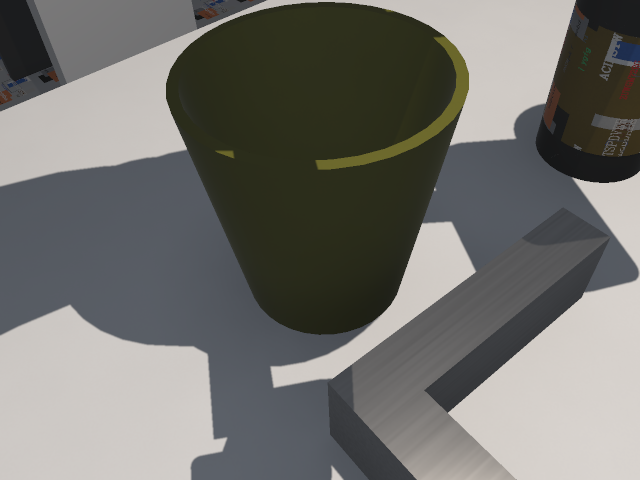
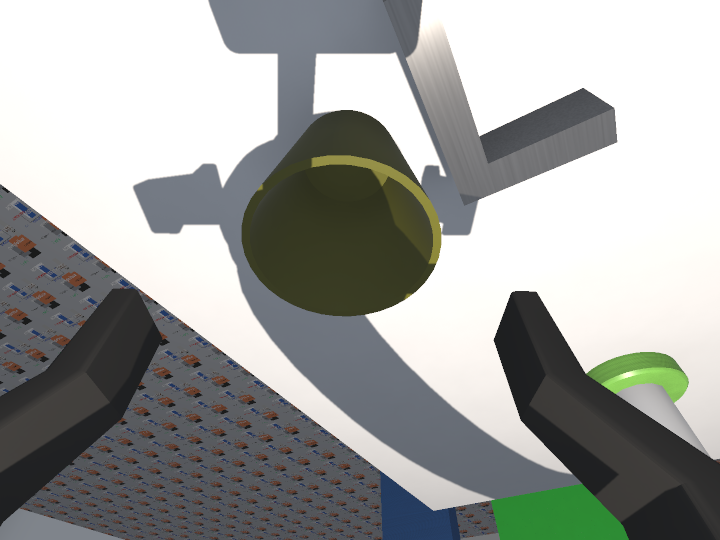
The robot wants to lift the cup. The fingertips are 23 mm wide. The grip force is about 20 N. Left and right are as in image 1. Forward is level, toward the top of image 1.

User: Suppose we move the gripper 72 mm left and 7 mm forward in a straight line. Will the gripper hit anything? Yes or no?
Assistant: No
